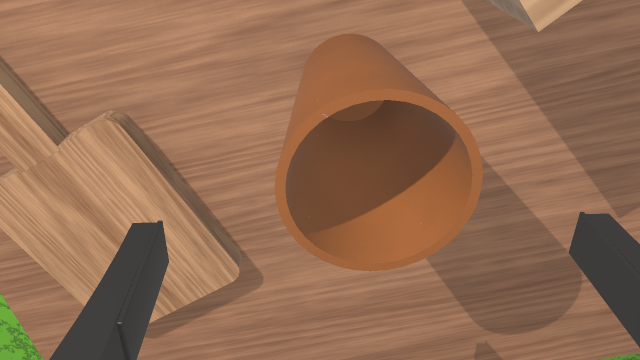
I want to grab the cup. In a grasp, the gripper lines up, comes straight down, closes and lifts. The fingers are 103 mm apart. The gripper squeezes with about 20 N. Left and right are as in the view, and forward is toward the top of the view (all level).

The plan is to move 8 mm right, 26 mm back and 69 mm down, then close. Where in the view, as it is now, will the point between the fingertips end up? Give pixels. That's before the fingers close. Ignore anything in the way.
(366, 188)

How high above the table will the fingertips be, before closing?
84 mm

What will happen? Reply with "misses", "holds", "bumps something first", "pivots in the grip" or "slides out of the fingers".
holds

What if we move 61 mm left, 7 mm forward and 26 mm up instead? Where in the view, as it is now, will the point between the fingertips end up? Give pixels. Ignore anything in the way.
(84, 292)

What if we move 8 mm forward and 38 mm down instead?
(358, 143)

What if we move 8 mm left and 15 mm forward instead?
(343, 185)

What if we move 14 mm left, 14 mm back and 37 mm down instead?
(312, 206)
